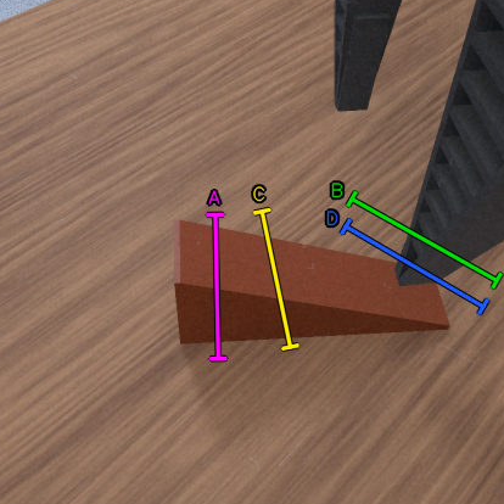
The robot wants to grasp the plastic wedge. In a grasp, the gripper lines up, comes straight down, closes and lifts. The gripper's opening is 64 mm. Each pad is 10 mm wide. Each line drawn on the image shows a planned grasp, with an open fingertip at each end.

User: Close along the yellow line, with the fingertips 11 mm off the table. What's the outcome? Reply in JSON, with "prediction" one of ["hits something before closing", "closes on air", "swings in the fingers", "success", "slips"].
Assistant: {"prediction": "success"}
